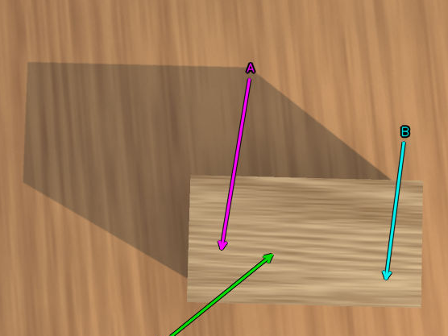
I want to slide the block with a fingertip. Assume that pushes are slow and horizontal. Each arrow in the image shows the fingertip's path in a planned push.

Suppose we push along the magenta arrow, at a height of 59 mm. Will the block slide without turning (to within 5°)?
No

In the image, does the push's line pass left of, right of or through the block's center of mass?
Left of it

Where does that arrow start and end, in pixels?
From (249, 79) to (221, 248)
